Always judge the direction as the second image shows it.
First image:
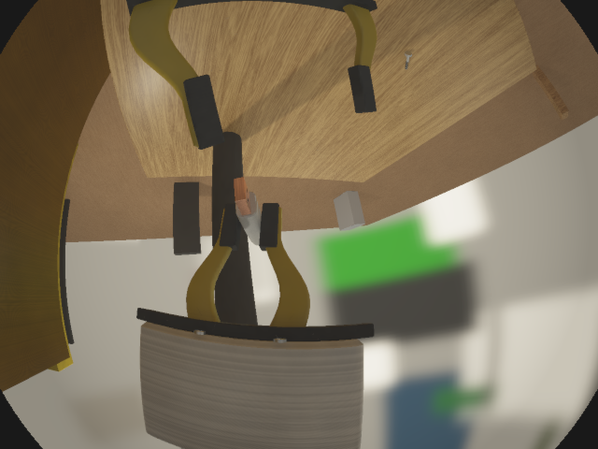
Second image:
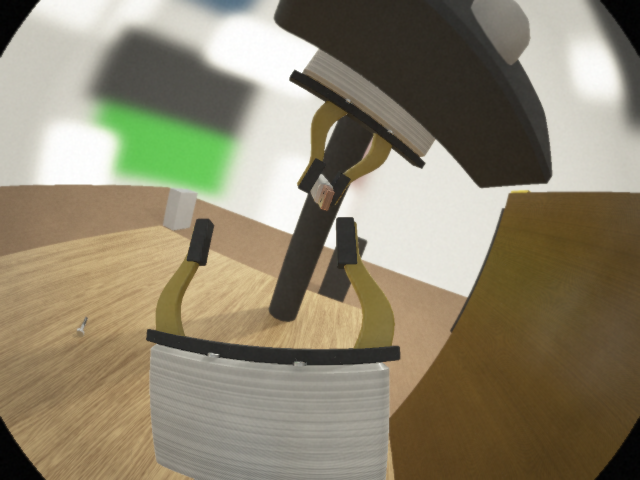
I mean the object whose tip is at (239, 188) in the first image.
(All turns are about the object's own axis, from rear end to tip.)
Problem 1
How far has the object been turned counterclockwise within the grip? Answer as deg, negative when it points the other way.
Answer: 12.3
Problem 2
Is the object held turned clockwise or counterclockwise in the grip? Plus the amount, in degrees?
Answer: 12.3 deg counterclockwise
